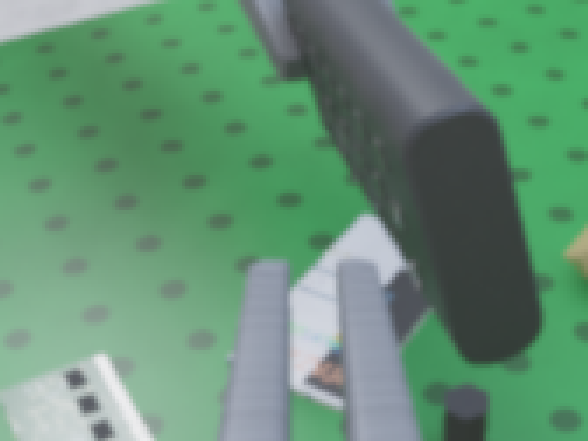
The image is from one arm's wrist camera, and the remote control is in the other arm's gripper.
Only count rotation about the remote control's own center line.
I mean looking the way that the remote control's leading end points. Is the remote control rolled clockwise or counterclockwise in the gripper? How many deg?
12° clockwise
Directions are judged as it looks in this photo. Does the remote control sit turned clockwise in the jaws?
no
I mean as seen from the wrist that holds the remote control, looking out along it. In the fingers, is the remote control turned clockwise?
yes
